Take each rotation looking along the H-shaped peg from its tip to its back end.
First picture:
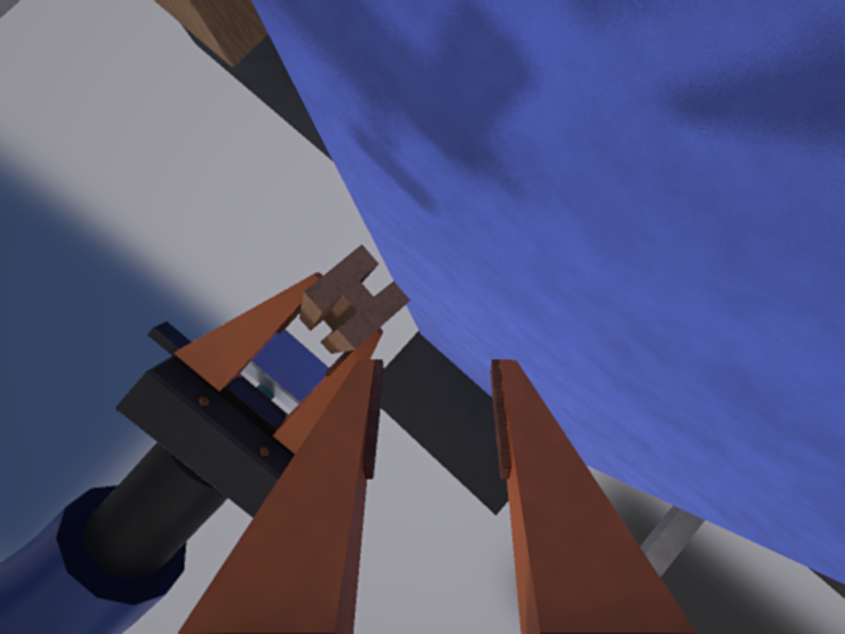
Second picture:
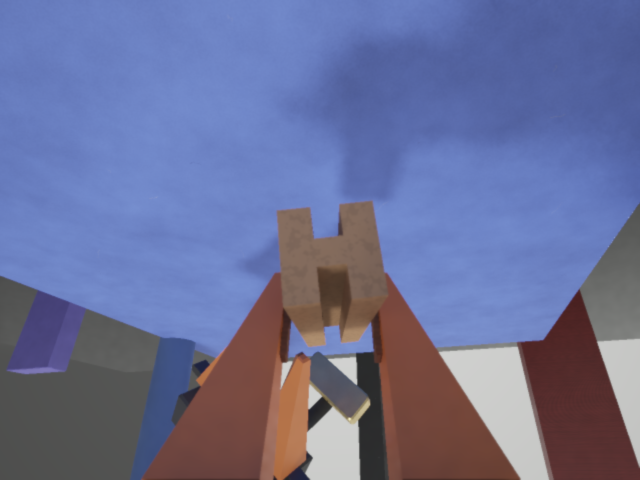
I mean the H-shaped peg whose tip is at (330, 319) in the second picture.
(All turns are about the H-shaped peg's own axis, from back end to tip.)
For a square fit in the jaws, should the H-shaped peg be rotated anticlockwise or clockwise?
anticlockwise
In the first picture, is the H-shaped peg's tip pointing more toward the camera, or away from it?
toward
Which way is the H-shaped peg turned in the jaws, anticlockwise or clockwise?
clockwise
